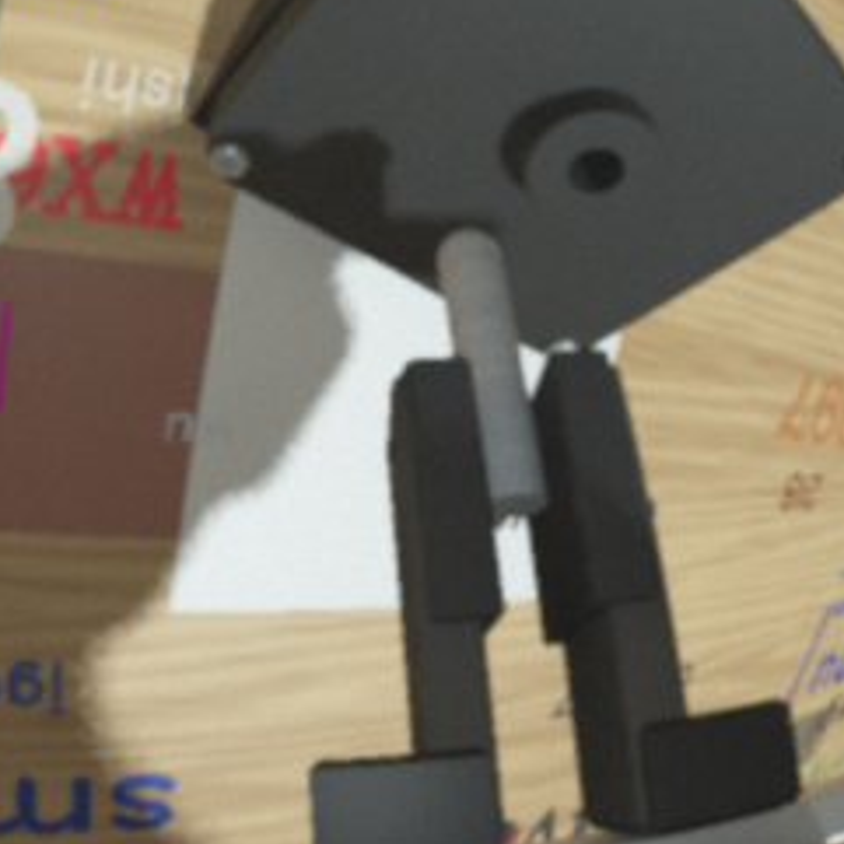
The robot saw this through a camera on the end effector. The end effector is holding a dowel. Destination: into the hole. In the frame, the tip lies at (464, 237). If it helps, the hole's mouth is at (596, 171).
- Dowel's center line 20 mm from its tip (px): (487, 357)
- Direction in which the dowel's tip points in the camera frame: [-0.06, -0.89, 0.45]
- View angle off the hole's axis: 41.9 degrees
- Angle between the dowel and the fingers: 0.0 degrees
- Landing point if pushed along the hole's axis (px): (459, 156)
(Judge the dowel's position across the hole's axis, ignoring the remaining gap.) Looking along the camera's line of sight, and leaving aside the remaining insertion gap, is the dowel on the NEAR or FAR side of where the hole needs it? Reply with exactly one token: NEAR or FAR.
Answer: NEAR
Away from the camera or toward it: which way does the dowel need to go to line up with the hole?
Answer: away
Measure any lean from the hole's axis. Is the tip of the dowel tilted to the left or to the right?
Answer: The tip is tilted to the left.
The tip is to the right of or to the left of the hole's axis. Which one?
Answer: Left
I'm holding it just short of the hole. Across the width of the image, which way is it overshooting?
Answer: To the left.
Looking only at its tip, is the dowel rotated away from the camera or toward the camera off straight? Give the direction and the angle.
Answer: Toward the camera, 6.6°
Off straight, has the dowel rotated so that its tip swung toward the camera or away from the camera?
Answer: Toward the camera
